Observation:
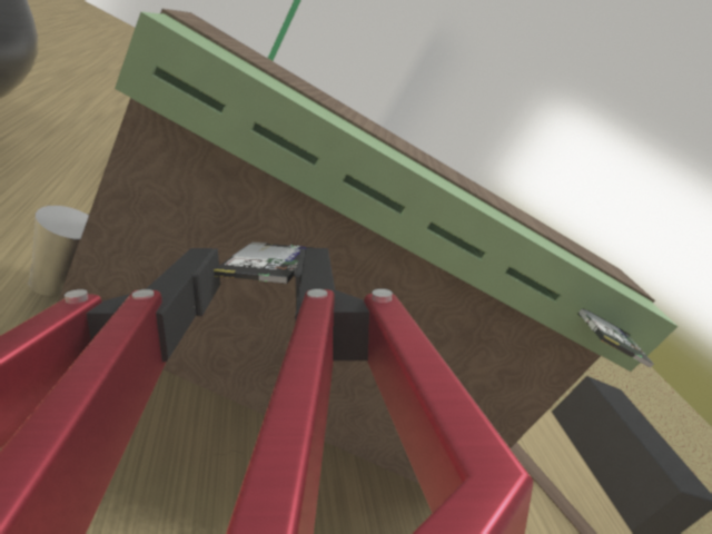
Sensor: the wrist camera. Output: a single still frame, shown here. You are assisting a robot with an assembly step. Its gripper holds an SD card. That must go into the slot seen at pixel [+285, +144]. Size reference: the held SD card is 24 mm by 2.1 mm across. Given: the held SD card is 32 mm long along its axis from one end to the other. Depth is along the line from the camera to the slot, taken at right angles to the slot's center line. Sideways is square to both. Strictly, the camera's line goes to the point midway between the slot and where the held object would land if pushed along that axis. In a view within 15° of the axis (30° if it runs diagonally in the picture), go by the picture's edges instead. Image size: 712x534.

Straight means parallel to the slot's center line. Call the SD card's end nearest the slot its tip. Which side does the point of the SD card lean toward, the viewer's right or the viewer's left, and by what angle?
The viewer's right, 12°
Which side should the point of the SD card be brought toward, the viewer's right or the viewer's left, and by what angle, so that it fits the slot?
The viewer's left, 12°
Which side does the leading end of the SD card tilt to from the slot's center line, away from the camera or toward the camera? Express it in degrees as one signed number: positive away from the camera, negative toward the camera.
1
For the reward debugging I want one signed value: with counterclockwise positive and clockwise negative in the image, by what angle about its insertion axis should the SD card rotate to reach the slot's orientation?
-29°
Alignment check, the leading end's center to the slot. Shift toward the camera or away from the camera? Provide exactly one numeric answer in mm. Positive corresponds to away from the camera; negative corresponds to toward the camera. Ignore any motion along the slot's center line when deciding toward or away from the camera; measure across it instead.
-31.9
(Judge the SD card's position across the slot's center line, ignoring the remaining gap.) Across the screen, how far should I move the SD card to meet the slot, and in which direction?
15.3 mm to the left
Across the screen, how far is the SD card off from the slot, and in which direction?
15.3 mm to the right
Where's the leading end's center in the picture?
(284, 247)
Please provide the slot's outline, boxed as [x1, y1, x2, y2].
[251, 122, 318, 165]
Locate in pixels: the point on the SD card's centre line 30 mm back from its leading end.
(252, 274)
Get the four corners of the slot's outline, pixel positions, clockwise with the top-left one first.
(255, 122), (318, 158), (314, 165), (251, 130)
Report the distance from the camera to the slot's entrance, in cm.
17.7 cm
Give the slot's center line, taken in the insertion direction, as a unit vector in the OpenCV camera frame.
[0.03, -0.43, 0.90]
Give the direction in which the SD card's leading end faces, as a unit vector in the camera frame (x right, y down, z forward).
[0.21, -0.31, 0.93]
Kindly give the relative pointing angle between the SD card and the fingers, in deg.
14°
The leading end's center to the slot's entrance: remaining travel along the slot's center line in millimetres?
Hard to tell from nearly end-on: roughly 0 to 16 mm. A side view would settle it.
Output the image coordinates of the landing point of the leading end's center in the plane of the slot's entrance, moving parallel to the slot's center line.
(287, 238)
